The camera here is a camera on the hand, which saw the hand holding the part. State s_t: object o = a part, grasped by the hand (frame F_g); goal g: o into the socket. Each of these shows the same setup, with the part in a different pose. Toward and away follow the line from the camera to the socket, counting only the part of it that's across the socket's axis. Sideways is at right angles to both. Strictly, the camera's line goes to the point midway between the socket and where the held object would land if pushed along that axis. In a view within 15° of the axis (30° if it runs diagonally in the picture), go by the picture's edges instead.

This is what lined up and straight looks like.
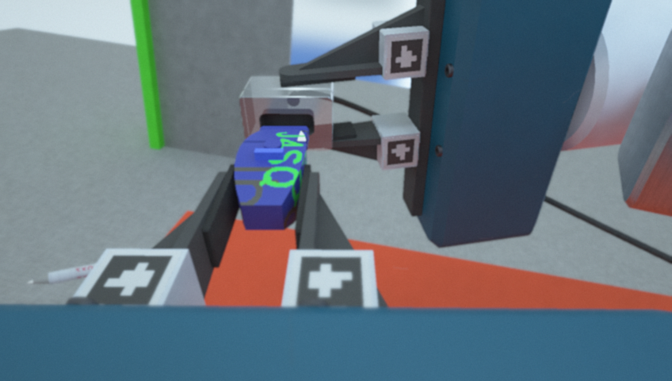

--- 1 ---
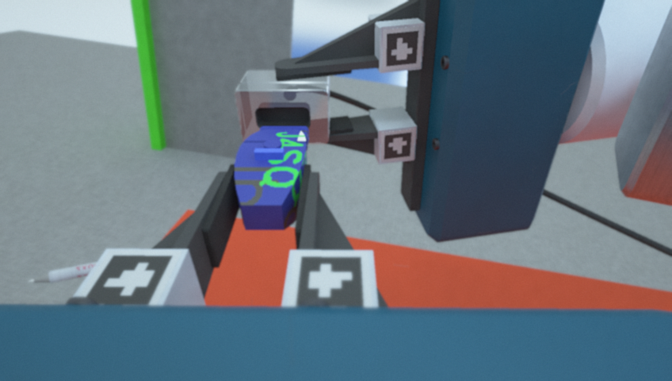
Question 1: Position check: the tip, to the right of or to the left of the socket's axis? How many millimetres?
2.1 mm right

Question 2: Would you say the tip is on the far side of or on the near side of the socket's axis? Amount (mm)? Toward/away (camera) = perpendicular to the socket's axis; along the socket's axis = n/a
1.5 mm to the far side

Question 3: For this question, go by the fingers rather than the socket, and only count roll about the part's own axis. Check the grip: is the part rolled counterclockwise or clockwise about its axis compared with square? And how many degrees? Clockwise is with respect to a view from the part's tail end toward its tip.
0°

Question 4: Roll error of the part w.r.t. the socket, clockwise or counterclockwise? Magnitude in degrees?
0°
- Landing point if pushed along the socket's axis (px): [287, 123]
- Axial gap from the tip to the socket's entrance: 7.9 mm

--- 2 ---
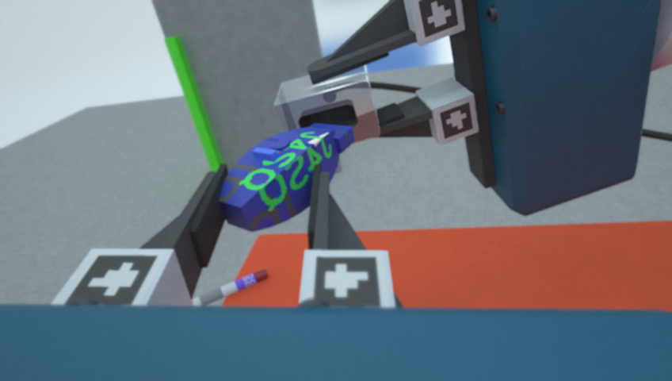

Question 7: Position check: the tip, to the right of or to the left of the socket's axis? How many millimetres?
2.4 mm right

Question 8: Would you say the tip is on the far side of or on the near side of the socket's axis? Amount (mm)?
1.4 mm to the far side

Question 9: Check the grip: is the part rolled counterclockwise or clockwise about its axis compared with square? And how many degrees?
16° counterclockwise

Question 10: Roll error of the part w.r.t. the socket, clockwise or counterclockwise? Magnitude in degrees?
2° clockwise
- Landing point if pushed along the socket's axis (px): [334, 125]
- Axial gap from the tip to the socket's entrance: 4.9 mm

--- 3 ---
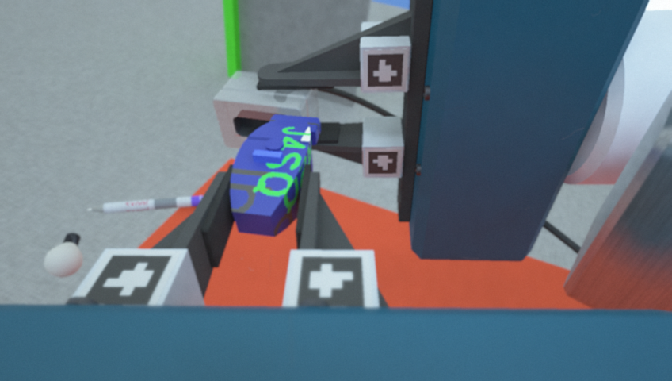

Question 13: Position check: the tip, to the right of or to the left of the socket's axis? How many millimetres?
10.6 mm right

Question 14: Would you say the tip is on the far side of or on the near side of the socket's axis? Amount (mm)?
13.8 mm to the near side

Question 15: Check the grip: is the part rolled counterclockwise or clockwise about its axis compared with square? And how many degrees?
1° counterclockwise

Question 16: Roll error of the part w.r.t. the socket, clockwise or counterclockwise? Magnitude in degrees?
0°
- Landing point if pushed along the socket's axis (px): [298, 120]
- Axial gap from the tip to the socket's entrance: 1.5 mm

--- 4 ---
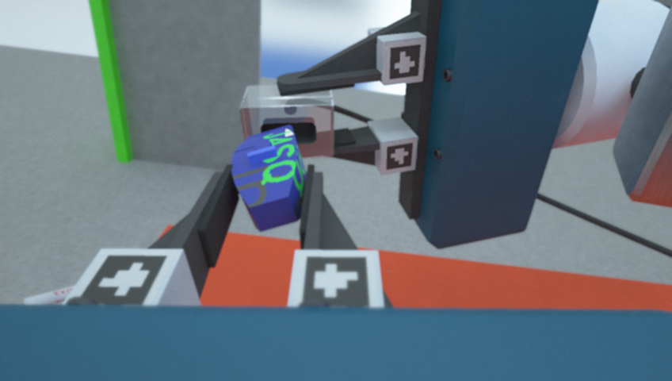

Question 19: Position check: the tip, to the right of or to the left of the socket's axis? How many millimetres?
6.5 mm left

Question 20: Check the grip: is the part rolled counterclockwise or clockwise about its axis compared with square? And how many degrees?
13° counterclockwise

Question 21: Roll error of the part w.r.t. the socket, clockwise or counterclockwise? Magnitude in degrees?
13° counterclockwise
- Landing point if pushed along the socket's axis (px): [271, 133]
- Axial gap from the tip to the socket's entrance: 3.3 mm

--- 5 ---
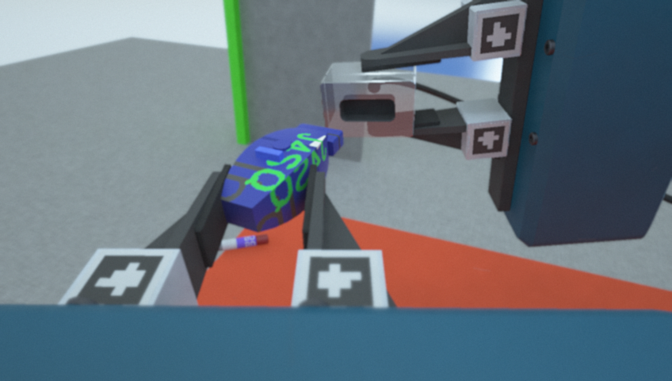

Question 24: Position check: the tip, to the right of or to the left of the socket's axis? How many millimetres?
12.6 mm left

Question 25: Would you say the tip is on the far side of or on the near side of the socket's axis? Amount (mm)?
8.6 mm to the far side

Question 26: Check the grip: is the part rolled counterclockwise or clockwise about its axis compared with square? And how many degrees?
4° counterclockwise

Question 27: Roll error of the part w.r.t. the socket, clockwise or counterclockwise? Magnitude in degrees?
2° clockwise
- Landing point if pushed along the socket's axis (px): [329, 117]
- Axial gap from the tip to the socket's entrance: 13.2 mm
